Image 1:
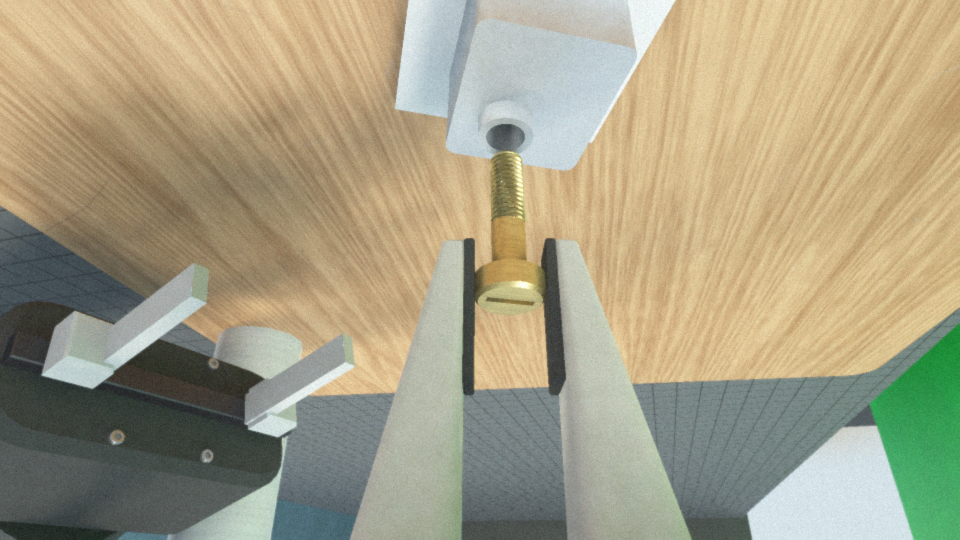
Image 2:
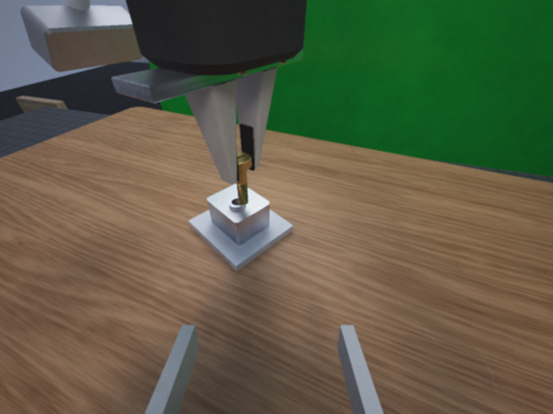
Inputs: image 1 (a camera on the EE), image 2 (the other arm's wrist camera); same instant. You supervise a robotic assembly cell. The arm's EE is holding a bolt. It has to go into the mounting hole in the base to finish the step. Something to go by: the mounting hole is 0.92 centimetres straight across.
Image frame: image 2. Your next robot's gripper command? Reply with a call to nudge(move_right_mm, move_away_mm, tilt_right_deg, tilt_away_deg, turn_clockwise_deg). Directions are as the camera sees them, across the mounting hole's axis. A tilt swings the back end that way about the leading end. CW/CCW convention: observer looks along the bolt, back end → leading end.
nudge(-4.7, 3.8, 0, -1, 0)
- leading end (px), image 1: (506, 160)
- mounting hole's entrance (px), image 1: (505, 137)
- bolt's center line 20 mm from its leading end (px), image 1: (508, 230)
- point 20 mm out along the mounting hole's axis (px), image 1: (506, 207)
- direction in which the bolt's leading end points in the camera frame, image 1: [0.00, -0.87, 0.49]
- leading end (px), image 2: (243, 202)
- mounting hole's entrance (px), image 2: (237, 201)
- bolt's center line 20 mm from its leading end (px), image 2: (241, 180)
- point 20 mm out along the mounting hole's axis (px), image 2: (234, 180)
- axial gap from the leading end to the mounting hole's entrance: 1.8 mm
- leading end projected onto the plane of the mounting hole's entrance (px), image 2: (243, 204)
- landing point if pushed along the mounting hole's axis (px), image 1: (506, 154)

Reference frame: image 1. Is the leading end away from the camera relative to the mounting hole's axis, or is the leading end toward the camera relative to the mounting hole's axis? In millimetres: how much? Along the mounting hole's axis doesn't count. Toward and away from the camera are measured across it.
6.1 mm away
